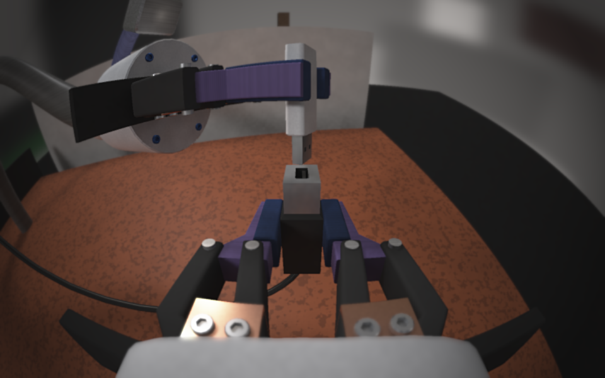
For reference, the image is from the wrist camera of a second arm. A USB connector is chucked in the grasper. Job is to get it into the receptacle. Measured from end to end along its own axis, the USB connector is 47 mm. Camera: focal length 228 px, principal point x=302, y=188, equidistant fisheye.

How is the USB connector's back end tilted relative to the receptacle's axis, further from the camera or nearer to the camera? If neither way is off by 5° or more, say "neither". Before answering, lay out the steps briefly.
If it were straight, the USB connector would be seen about 73° from end-on
It's seen about 74° from end-on
Its back end leans 74 - 73 = 1° further from the camera, so its tip points nearer to the camera
Answer: neither
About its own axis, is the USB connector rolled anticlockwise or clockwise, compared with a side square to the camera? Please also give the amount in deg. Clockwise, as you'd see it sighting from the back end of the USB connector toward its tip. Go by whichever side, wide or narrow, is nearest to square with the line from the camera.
21° clockwise
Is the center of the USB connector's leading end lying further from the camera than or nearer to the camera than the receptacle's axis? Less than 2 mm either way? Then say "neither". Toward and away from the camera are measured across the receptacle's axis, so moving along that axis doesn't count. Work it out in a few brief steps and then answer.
Tip at x=302, y=160, receptacle at x=301, y=172
Gap along the axis ≈ 3.6 mm
Pushed straight in, it lands at x=302, y=168
Its miss has a component of 4.1 px further from the camera
Scale that way ≈ 0.79 px/mm
Offset = 4.1 / 0.79 = 5.2 mm
Answer: Further
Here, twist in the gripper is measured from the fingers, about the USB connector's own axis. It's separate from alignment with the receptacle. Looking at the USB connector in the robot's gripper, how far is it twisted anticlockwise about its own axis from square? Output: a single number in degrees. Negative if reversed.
0
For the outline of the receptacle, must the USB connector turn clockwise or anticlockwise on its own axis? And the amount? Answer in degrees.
21° anticlockwise
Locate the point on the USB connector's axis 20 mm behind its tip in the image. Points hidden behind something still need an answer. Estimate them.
x=302, y=113
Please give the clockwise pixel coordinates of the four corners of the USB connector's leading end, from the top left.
x=292, y=164, x=302, y=157, x=311, y=157, x=302, y=165
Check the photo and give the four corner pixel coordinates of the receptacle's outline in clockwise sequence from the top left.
x=295, y=167, x=307, y=167, x=308, y=178, x=294, y=178
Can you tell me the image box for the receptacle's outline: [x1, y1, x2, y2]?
[294, 167, 308, 178]
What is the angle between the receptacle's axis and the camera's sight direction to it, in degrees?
70
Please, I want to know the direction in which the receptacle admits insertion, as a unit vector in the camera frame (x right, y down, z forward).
[0.00, 0.91, 0.41]
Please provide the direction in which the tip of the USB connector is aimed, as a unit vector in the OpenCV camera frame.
[0.01, 0.92, 0.38]
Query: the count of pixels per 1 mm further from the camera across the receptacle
0.8
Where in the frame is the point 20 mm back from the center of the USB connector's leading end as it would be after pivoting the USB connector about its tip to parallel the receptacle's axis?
x=302, y=113
